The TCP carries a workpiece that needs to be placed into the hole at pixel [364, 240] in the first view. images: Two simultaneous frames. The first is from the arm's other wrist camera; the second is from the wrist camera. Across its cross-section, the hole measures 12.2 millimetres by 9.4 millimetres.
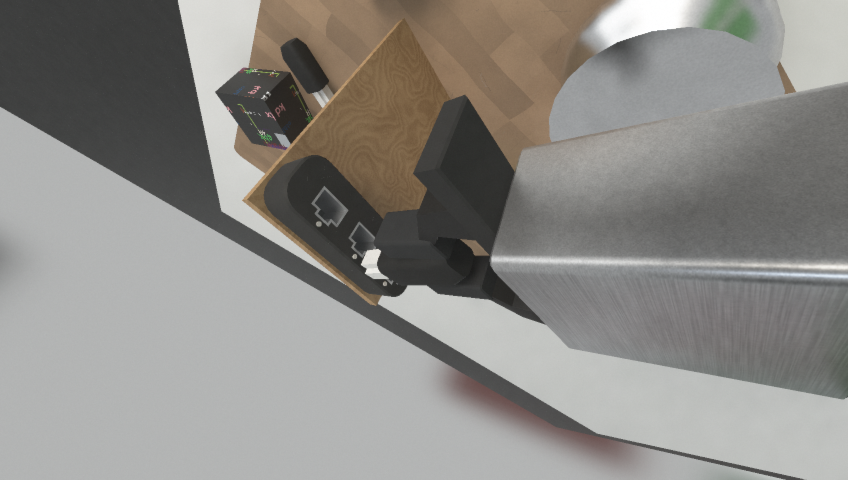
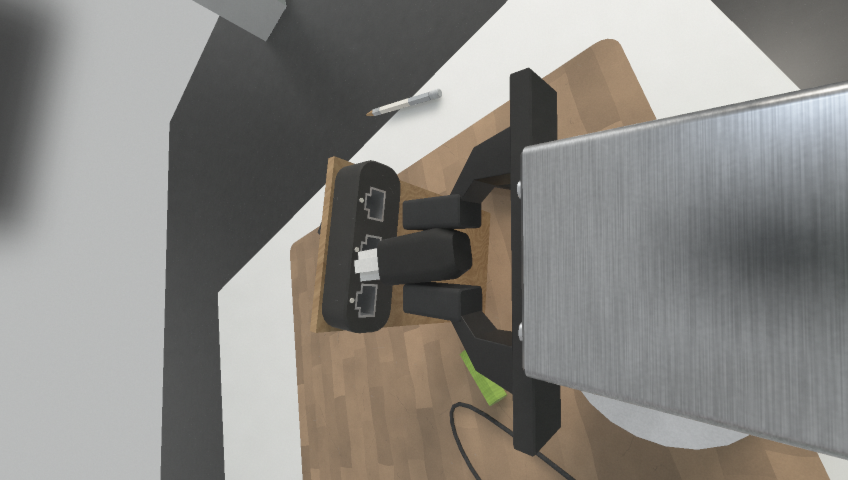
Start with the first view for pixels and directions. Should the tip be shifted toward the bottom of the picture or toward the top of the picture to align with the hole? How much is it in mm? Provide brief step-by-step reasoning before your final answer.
Tip at (374, 264), hole at (364, 240)
Gap along the axis ≈ 5.6 mm
Pushed straight in, it lands at (365, 264)
Its miss has a component of 24.0 px toward the bottom of the picture
Scale that way ≈ 2.37 px/mm
Offset = 24.0 / 2.37 = 10.1 mm
So: up, 10.1 mm
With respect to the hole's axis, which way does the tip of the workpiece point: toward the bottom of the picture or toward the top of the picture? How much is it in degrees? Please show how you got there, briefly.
Tip at (374, 264)
30 mm back along its center line: (423, 260)
If it were straight, that would be at (429, 267)
The difference has a component of 7.1 px toward the top of the picture
At about 2.85 px/mm, that's 7.1 / 2.85 = 2.5 mm
Its tail end leans asin(2.5 / 30) = 5° that way, so its tip points toward the bottom of the picture
So: down, 5 degrees
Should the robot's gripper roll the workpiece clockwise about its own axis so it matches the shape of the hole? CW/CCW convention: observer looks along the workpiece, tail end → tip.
yes
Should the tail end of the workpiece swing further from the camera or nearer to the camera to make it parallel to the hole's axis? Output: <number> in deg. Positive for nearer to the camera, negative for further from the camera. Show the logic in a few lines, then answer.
If it were straight, the workpiece would be seen about 40° from end-on
It's seen about 34° from end-on
Its tail end leans 40 - 34 = 6° nearer to the camera, so its tip points further from the camera
So: -6
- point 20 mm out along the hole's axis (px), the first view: (397, 239)
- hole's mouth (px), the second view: (372, 251)
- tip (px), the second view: (365, 266)
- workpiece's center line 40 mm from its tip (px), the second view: (444, 253)
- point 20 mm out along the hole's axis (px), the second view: (405, 252)
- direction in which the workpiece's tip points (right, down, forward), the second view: [-0.75, 0.15, 0.64]
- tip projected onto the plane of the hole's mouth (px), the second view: (356, 265)
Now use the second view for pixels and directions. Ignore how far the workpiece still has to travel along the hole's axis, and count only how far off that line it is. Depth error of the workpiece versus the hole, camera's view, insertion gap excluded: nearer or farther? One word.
nearer
